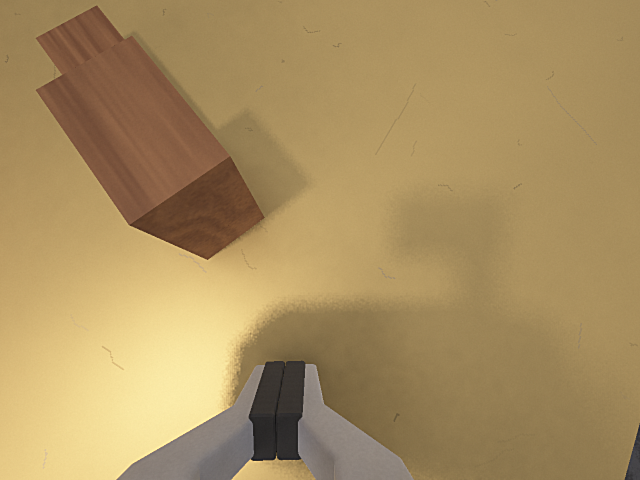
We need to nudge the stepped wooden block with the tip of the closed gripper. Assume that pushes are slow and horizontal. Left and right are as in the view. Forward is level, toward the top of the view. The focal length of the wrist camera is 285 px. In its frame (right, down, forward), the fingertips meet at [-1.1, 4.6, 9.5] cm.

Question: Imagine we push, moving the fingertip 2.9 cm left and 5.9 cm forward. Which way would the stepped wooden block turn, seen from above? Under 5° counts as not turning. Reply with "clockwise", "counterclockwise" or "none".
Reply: none

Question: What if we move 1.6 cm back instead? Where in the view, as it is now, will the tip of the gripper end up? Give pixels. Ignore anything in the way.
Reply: [284, 430]
